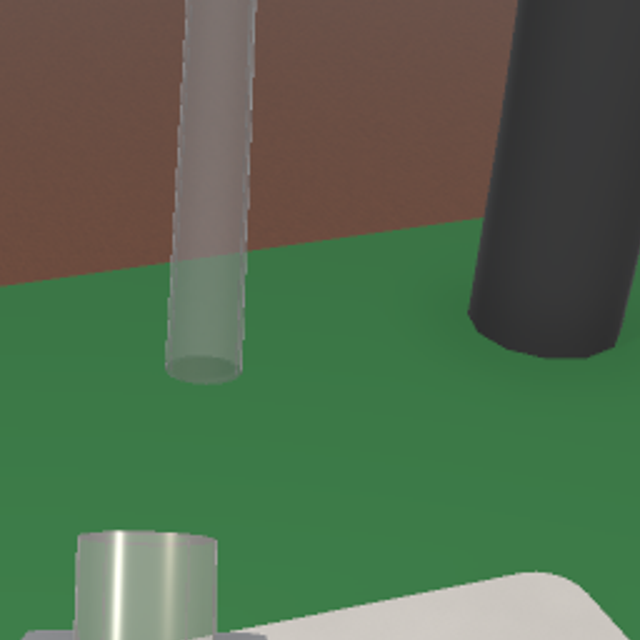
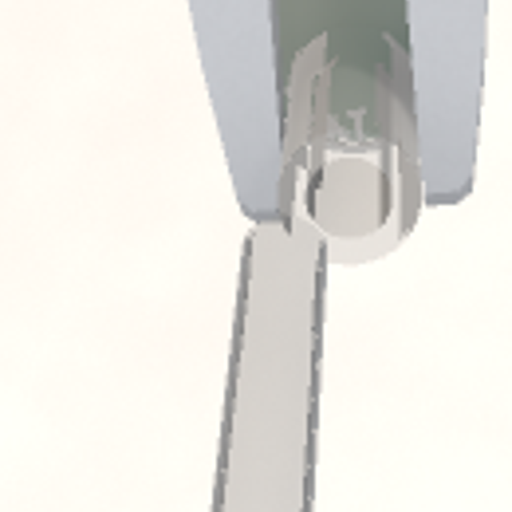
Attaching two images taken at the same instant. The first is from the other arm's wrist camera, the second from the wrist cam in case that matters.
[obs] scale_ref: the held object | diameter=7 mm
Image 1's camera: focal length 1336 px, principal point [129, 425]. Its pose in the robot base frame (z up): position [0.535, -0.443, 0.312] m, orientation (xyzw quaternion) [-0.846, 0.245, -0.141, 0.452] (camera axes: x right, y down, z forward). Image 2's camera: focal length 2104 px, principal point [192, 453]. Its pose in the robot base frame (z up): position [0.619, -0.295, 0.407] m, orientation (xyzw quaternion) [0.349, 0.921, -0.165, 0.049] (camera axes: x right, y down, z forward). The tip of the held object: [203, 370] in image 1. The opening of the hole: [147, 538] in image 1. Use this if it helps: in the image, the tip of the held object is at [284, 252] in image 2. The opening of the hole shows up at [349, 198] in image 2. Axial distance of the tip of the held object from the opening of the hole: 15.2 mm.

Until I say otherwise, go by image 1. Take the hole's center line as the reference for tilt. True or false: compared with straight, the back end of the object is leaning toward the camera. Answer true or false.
false

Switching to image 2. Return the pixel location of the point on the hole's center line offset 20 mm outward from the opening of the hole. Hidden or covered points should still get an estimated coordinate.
[345, 290]

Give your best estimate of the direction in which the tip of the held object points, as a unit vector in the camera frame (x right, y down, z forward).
[0.08, -0.60, 0.80]

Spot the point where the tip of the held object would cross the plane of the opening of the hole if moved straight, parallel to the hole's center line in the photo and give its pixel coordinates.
[292, 185]

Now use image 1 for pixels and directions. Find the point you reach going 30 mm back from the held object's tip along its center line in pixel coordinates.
[217, 86]

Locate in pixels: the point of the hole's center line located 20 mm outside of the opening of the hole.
[153, 324]

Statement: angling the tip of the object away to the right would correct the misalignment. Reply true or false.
true

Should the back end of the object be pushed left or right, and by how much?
Left, 2°

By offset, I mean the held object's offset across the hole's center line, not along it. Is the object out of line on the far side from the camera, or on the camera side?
On the camera side, 2.0 mm.

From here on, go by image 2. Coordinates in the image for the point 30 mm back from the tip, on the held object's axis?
[265, 476]

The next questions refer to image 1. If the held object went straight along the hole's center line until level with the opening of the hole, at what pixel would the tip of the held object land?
[200, 538]
